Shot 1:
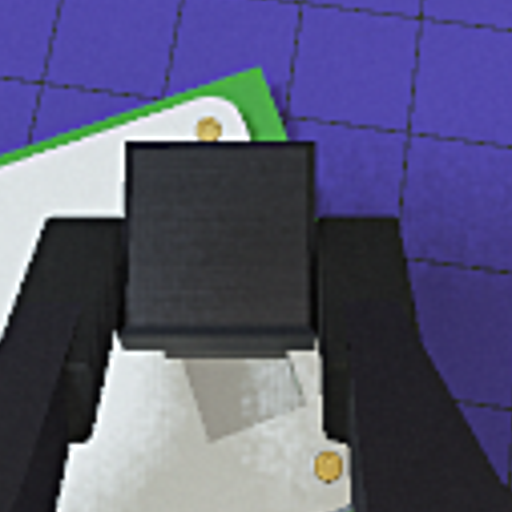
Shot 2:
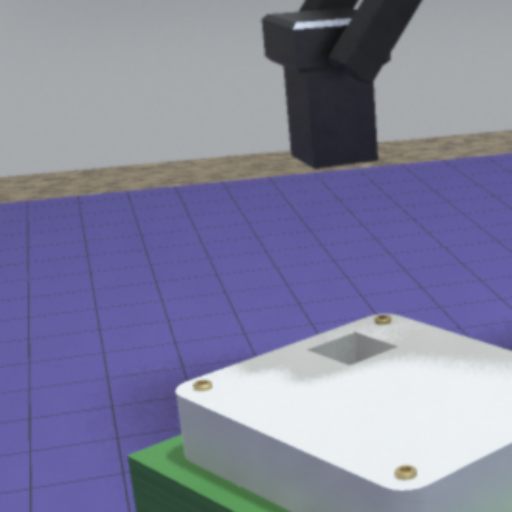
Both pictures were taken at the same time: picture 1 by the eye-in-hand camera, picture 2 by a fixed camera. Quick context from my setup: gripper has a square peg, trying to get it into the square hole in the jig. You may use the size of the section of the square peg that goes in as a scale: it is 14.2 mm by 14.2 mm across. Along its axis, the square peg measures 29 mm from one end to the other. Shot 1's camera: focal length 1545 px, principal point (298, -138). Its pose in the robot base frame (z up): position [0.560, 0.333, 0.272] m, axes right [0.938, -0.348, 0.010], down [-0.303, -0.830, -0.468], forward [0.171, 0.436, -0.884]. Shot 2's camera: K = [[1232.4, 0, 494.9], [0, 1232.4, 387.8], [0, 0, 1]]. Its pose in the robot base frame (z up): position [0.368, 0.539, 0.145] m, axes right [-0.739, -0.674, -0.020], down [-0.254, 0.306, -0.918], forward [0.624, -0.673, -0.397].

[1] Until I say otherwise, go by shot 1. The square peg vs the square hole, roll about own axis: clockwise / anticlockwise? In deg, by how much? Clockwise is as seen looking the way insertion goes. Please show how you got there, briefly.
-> Across its tip, its midline runs from (167, 297) to (287, 296)
Matched to the square hole, that would run from (170, 318) to (284, 276)
So it's rolled about 20° clockwise
Final answer: Clockwise, 20°
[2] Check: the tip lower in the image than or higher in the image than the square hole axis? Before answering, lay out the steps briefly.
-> Tip at (227, 297), square hole at (241, 373)
Gap along the axis ≈ 43.4 mm
Pushed straight in, it lands at (236, 363)
Its miss has a component of 9.6 px toward the top of the picture
Scale that way ≈ 7.26 px/mm
Offset = 9.6 / 7.26 = 1.3 mm
Final answer: Higher
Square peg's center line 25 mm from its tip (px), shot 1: (220, 244)
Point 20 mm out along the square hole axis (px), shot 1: (237, 346)
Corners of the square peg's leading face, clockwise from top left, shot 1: (169, 237), (287, 236), (287, 359), (165, 359)
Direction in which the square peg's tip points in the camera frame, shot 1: [-0.01, 0.47, 0.88]
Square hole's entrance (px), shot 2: (352, 348)
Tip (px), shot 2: (334, 158)
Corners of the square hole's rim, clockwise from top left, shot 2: (306, 349), (355, 331), (398, 346), (349, 365)
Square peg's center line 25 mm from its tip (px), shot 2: (325, 36)
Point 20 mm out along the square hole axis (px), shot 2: (346, 263)
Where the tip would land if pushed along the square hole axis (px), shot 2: (348, 350)
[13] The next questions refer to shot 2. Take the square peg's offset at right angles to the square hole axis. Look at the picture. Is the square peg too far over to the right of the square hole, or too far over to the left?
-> left
